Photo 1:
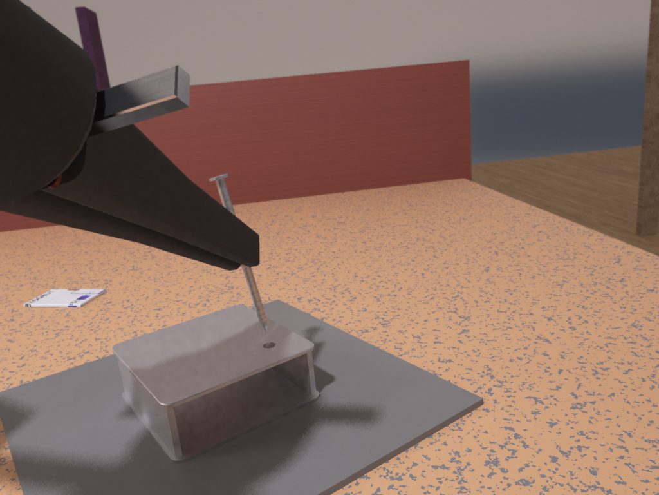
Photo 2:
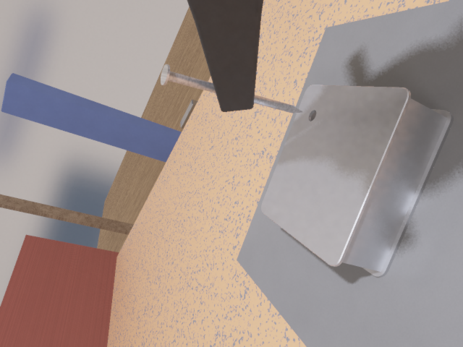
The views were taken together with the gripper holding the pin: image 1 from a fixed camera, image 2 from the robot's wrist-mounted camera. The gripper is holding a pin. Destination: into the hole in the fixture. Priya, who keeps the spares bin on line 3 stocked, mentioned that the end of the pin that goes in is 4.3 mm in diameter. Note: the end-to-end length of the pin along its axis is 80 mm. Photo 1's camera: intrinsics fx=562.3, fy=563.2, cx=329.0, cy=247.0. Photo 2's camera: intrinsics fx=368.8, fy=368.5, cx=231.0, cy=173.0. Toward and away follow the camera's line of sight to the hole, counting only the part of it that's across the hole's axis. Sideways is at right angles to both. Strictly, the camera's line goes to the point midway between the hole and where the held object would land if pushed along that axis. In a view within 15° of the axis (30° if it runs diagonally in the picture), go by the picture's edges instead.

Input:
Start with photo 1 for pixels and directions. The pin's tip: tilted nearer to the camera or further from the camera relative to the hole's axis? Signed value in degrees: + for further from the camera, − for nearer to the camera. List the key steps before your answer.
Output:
If it were straight, the pin would be seen about 66° from end-on
It's seen about 70° from end-on
Its back end leans 70 - 66 = 4° further from the camera, so its tip points nearer to the camera
Answer: -4
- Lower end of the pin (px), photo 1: (266, 332)
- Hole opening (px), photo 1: (269, 345)
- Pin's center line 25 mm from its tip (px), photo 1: (252, 285)
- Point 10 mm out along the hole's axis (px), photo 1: (266, 327)
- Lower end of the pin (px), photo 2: (302, 111)
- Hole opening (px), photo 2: (312, 115)
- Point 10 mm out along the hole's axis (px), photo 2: (298, 109)
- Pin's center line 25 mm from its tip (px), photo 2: (265, 101)
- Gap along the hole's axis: 7.3 mm
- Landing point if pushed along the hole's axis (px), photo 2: (312, 116)
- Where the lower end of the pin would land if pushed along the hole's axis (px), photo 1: (268, 345)
